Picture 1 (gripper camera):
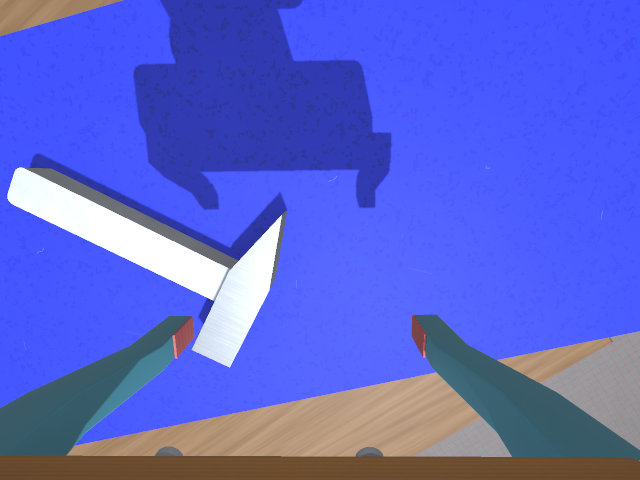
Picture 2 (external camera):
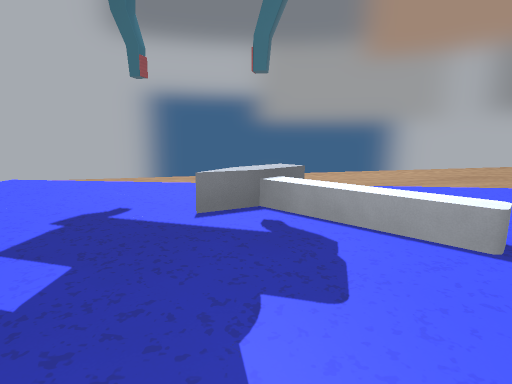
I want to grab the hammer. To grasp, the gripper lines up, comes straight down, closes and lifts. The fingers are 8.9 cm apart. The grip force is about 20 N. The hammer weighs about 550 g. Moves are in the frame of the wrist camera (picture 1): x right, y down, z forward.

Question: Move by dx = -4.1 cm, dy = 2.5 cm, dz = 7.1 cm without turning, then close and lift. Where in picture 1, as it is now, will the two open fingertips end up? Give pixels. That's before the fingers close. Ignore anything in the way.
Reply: (173, 334) and (313, 334)

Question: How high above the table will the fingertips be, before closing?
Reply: 3.3 cm

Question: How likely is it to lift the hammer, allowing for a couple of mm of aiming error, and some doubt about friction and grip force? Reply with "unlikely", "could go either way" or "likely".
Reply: unlikely
